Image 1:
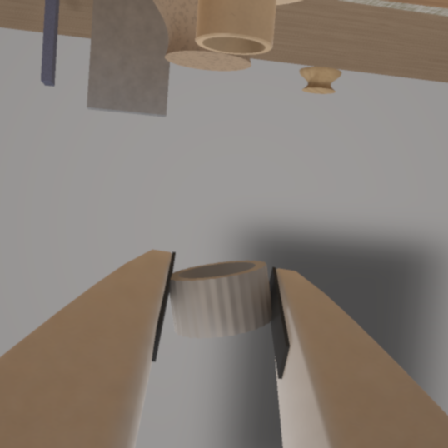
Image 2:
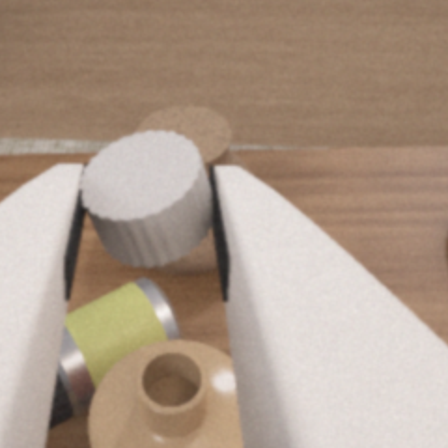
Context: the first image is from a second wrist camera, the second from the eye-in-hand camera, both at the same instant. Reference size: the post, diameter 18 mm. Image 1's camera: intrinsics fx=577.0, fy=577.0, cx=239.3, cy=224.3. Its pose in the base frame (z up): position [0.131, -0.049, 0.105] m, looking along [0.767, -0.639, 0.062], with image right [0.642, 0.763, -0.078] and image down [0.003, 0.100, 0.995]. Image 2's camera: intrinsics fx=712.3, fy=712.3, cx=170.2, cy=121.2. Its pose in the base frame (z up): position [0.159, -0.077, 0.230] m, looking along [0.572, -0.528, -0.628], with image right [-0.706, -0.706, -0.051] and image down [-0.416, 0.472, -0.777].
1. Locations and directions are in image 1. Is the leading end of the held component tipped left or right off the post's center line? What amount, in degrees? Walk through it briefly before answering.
Leading end at (216, 269)
10 mm back along its center line: (222, 310)
If it were straight, that would be at (213, 310)
The difference has a component of 8.4 px right
At about 4.09 px/mm, that's 8.4 / 4.09 = 2.1 mm
Its tail end leans asin(2.1 / 10) = 12° that way, so its leading end points left
Answer: 12 degrees left
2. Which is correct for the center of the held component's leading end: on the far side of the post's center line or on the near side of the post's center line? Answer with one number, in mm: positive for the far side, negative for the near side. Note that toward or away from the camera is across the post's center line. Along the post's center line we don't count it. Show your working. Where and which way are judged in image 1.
Image 1: leading end at (216, 269), post at (233, 45)
Image 2: leading end at (157, 219), post at (171, 378)
Let g be the gap along the axis, d the offset away from image 1's camera, and s the offset to the right in image 1
s ≈ 0.0 mm
In image 1 it looks 52.2 mm out along the axis: 0.97 g + 0.24 d = 52.2
In image 2 it looks 30.4 mm out along the axis: 0.52 g + 0.85 d + 0.02 s = 30.4
Solving: g = 53.0 mm, d = 3.4 mm
Answer: 3.4
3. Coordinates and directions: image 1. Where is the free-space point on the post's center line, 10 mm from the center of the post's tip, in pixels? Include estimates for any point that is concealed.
(230, 89)
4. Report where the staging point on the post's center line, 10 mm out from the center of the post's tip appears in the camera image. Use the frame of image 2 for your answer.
(169, 355)
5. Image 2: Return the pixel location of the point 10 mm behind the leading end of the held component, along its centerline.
(143, 184)
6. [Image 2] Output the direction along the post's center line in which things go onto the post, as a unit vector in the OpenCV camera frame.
[0.05, 0.78, 0.63]
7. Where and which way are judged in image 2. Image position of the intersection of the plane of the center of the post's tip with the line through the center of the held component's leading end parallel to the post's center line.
(170, 366)
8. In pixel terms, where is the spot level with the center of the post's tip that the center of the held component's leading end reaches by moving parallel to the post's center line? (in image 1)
(233, 49)
